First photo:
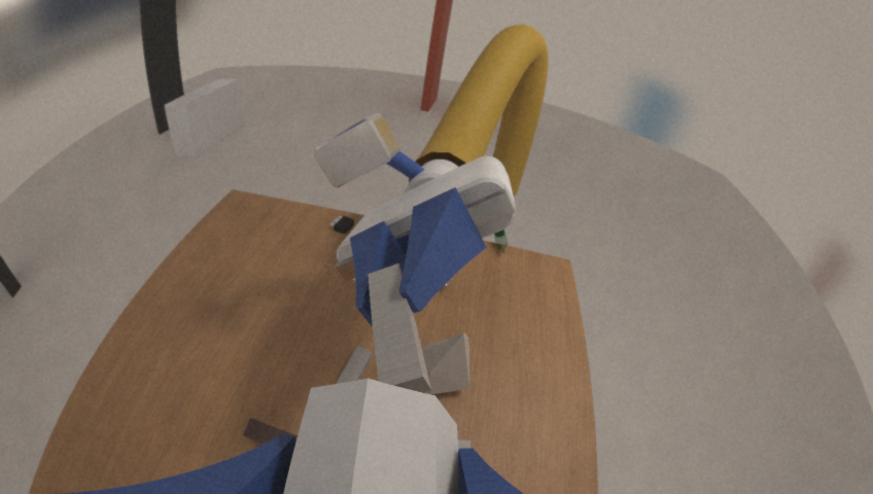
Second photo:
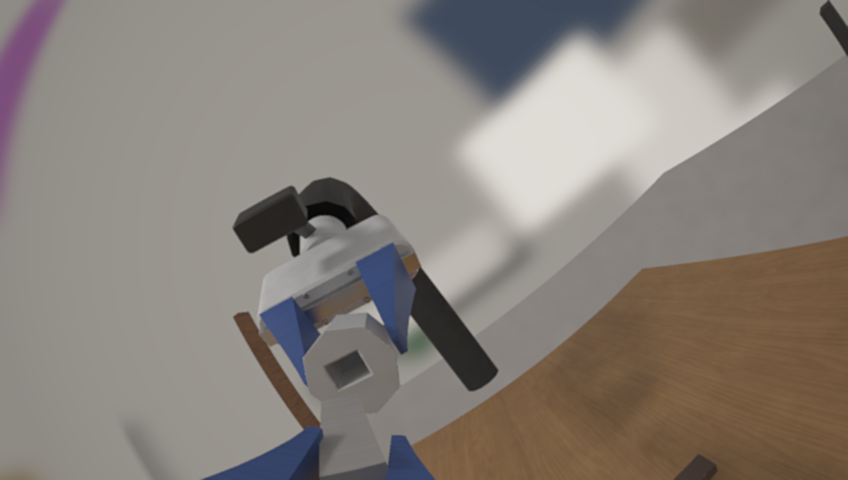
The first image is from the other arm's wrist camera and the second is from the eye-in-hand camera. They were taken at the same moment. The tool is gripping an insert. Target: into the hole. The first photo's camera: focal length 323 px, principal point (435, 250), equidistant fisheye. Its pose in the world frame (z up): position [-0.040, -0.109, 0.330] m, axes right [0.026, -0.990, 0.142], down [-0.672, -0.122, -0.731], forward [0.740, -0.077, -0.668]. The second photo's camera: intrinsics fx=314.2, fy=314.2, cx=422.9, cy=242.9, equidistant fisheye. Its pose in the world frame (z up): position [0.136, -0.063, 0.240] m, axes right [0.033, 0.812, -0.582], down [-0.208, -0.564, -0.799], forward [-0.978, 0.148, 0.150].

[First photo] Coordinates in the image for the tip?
(406, 390)
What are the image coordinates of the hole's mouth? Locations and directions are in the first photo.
(380, 418)
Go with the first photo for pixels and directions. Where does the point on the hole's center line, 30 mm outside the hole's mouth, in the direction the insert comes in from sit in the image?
(389, 346)
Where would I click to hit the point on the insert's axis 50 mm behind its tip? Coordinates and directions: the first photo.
(390, 296)
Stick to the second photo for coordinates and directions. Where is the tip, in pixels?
(342, 408)
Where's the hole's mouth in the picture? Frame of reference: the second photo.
(347, 370)
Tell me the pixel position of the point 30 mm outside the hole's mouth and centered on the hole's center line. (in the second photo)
(340, 396)
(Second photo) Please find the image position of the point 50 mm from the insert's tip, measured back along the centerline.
(353, 461)
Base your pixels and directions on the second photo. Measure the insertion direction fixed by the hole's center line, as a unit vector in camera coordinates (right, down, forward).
[-0.15, 0.06, 0.99]
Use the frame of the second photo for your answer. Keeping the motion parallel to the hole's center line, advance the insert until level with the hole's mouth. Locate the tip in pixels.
(346, 392)
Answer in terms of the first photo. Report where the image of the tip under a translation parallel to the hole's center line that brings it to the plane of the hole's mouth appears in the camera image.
(403, 433)
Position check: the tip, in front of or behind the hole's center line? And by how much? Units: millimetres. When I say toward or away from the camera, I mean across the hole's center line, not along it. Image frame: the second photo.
behind, 11.4 mm
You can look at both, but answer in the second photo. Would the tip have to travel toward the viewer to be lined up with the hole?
yes
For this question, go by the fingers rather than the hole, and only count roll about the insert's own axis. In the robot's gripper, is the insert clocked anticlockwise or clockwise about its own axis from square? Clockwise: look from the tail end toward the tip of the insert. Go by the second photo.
anticlockwise
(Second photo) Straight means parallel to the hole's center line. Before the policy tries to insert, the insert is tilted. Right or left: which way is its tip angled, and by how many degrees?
Left, 6 degrees
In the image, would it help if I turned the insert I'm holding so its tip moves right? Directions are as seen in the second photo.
Yes
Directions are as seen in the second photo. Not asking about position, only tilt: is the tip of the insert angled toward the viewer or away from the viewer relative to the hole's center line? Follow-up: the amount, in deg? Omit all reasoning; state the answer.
away, 10 degrees
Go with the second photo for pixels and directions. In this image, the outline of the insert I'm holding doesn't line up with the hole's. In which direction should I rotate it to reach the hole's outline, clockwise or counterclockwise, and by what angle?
Counterclockwise, 17°.
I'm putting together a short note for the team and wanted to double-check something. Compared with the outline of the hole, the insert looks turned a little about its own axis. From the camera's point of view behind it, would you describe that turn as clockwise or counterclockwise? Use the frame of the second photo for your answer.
Clockwise
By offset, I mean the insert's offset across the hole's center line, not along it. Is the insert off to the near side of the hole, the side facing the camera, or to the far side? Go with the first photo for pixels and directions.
far
